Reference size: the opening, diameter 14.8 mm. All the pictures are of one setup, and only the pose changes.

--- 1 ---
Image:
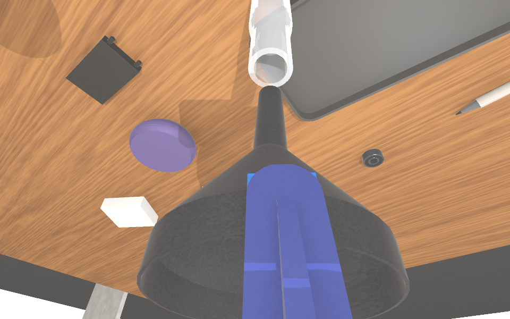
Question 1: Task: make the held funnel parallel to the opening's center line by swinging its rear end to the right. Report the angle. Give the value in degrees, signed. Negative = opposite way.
0
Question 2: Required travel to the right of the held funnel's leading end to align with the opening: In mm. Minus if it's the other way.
0.1
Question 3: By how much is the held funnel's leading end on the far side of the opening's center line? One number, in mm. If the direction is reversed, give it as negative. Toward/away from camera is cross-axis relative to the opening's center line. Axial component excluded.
8.5
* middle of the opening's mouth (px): (270, 69)

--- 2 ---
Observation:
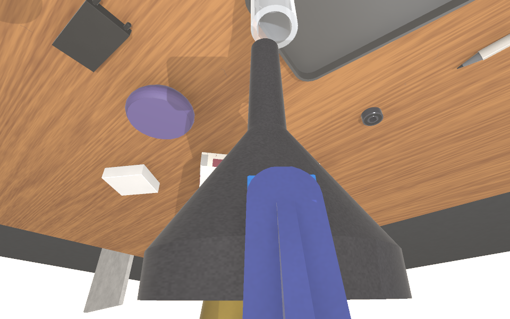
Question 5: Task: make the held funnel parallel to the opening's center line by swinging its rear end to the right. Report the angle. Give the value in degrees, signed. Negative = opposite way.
1
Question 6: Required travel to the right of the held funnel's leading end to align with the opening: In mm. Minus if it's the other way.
4.3
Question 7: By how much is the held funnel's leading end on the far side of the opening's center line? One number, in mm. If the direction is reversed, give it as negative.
-2.9
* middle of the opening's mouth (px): (274, 28)

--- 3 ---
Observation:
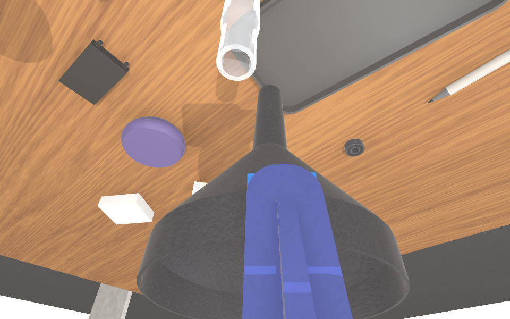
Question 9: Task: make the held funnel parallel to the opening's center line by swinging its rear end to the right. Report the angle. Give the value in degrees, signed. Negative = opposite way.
1
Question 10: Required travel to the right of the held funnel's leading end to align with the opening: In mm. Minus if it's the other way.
-16.2
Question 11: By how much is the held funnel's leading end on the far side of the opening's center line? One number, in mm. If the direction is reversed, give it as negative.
1.0
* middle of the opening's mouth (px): (236, 63)

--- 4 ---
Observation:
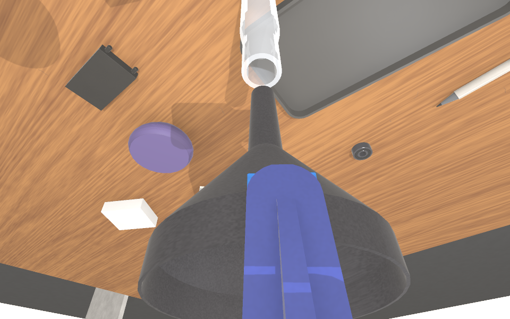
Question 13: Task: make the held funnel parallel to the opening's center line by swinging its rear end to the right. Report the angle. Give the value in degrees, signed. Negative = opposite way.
0
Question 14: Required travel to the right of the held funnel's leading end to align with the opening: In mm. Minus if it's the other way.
0.0
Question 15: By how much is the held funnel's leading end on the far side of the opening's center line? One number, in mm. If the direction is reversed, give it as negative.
0.0
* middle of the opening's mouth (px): (261, 72)

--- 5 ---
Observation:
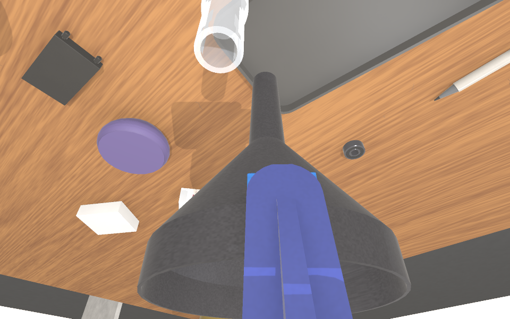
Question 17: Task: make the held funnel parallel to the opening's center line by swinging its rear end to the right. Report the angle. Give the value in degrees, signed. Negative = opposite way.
1
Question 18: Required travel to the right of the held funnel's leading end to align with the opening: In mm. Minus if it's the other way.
-19.5
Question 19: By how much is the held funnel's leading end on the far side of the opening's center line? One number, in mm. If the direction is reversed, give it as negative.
11.6
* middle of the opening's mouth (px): (218, 51)

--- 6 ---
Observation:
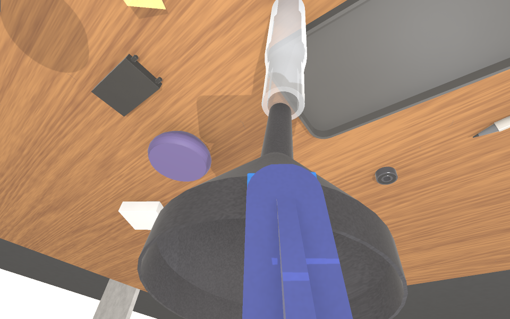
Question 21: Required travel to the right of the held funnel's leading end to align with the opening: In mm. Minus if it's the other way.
1.1
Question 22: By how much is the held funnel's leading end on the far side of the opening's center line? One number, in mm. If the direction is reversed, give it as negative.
3.3
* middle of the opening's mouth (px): (283, 104)

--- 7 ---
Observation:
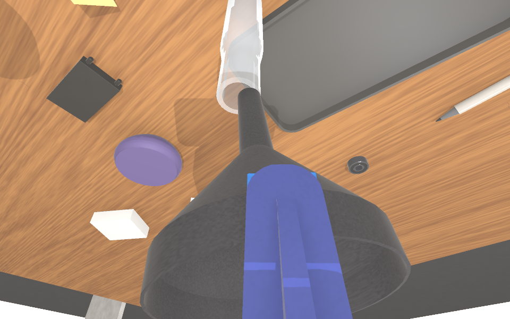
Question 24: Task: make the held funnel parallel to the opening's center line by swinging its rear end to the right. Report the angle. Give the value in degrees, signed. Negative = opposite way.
-6
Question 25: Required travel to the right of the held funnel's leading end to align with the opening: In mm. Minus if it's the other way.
-4.8
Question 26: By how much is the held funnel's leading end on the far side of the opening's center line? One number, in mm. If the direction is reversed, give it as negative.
-0.4
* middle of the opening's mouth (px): (238, 96)

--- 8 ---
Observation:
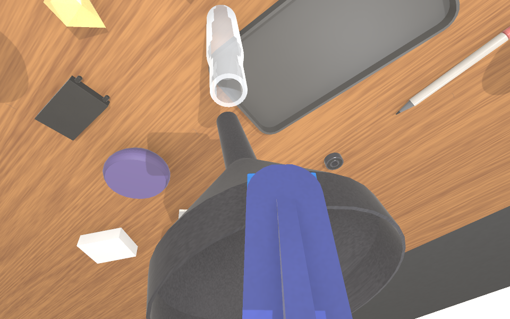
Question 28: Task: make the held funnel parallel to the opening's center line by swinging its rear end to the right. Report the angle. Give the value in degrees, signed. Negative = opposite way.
-7
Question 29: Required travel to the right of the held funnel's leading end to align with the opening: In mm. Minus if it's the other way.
2.1
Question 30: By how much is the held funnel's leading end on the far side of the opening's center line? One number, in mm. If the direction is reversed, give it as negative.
1.8
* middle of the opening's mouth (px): (228, 90)
